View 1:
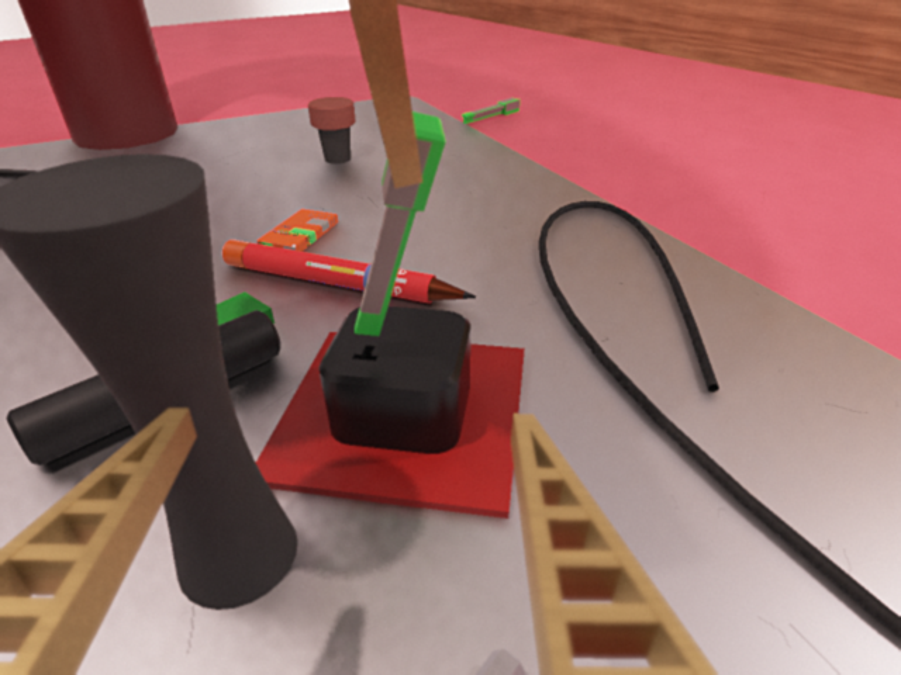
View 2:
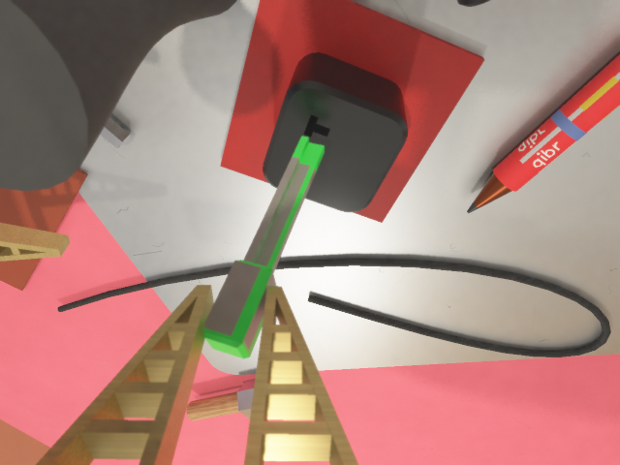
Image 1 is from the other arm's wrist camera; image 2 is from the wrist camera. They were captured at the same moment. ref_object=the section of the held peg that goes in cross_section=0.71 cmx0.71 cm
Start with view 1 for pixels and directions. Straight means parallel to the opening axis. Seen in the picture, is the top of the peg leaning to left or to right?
right
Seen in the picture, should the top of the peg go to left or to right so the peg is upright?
left
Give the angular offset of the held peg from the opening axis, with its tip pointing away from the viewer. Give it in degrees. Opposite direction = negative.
13
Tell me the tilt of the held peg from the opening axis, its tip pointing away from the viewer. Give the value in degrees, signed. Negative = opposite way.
13
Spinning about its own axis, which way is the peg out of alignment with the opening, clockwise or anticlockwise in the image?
It's out anticlockwise.
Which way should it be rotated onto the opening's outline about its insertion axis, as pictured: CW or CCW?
CW
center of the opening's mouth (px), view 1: [367, 352]
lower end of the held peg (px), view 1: [366, 326]
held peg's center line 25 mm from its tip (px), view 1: [383, 263]
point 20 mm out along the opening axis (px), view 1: [360, 297]
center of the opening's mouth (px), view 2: [317, 128]
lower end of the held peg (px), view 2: [313, 145]
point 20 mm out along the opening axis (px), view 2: [311, 161]
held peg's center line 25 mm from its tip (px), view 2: [286, 208]
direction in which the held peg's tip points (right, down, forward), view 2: [0.31, -0.80, 0.51]
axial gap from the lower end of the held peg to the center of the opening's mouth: 10 mm
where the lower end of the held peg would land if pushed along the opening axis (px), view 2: [316, 130]
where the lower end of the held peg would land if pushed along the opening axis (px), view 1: [369, 353]
